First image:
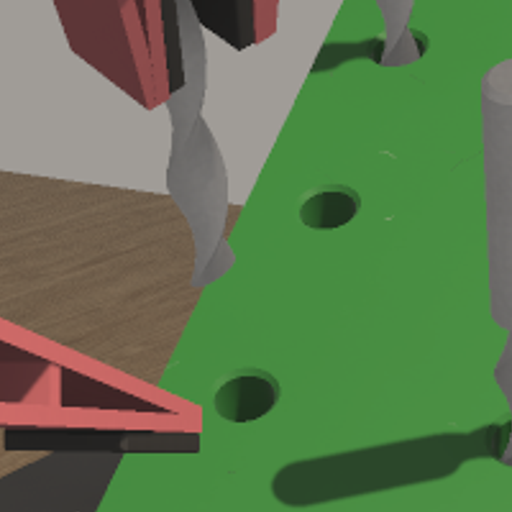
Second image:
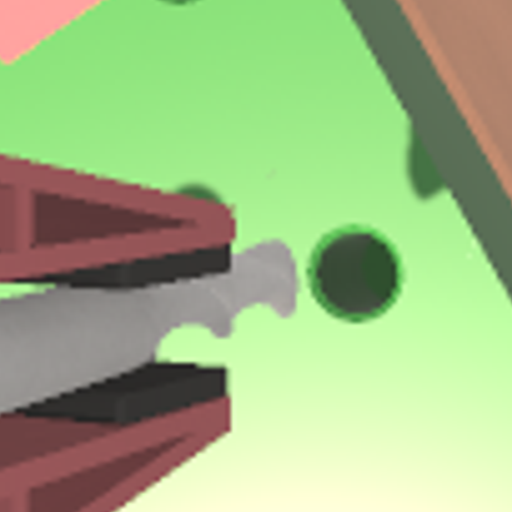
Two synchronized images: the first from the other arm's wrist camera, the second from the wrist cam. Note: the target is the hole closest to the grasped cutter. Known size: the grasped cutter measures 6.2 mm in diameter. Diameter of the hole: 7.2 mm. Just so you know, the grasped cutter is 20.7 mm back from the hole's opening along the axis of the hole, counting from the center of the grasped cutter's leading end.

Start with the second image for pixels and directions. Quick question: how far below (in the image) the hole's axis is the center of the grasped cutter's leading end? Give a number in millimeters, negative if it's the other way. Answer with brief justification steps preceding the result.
Leading end at [280, 278], hole at [355, 273]
Gap along the axis ≈ 20.7 mm
Pushed straight in, it lands at [350, 267]
Its miss has a component of 6.7 px up in the image
Scale that way ≈ 11.52 px/mm
Offset = 6.7 / 11.52 = 0.6 mm
Final answer: -0.6
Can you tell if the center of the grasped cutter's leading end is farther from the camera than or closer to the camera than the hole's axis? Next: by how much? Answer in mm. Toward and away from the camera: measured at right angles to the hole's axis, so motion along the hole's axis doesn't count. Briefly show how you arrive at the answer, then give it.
The second image: leading end at [280, 278], hole at [355, 273]
The first image: leading end at [213, 270], hole at [243, 394]
Let g be the gap along the axis, d the offset away from the second image's camera, and s the offset downward in the second image
s ≈ -0.6 mm
In the second image it looks 5.7 mm out along the axis: 0.26 g + 0.96 d + 0.01 s = 5.7
In the first image it looks 13.5 mm out along the axis: 0.68 g - 0.55 d + 0.49 s = 13.5
Solving: g = 20.6 mm, d = 0.4 mm
Final answer: Farther, 0.4 mm
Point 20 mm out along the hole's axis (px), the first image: [215, 270]
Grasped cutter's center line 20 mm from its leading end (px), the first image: [184, 117]
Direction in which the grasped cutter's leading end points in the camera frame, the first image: [0.20, 0.64, 0.74]
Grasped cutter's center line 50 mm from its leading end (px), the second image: [25, 348]
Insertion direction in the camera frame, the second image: [0.38, 0.02, 0.92]
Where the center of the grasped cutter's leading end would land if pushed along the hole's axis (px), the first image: [242, 399]
